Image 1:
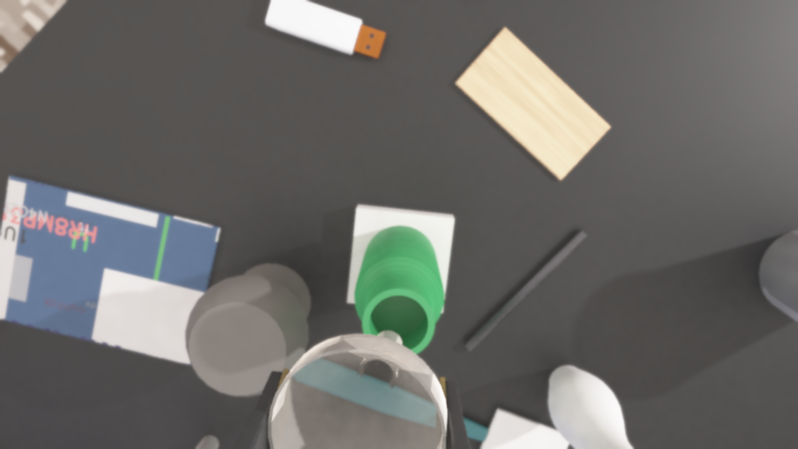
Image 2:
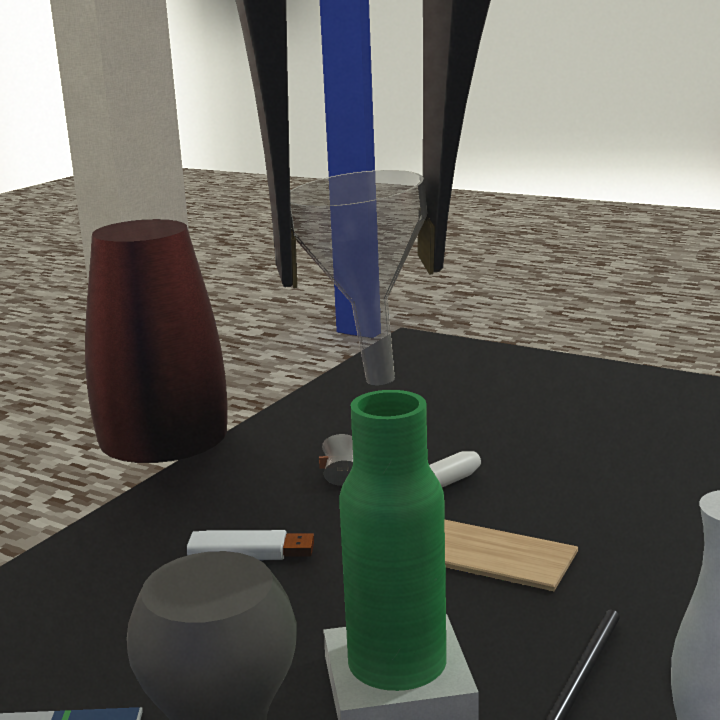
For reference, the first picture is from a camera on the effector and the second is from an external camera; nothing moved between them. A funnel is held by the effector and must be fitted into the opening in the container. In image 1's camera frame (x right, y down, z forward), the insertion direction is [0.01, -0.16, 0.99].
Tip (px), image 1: (388, 344)
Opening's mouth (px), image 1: (398, 324)
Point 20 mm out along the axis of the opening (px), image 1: (398, 344)
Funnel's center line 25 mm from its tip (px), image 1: (377, 374)
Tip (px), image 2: (380, 379)
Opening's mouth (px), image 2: (388, 404)
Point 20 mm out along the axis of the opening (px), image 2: (386, 343)
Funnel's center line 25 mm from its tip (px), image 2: (369, 302)
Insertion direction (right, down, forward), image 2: [0.04, 0.94, 0.35]
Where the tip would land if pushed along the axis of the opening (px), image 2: (381, 409)
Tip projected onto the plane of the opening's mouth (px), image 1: (389, 333)

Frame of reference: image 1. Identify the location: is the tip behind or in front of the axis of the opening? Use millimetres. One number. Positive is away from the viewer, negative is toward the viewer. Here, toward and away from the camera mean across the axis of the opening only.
3.5

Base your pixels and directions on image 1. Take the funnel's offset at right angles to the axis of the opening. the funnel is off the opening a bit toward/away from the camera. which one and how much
away, 3.5 mm

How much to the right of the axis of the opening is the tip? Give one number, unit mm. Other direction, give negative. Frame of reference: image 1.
-3.0

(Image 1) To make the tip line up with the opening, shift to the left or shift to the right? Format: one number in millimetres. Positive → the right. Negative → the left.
3.0
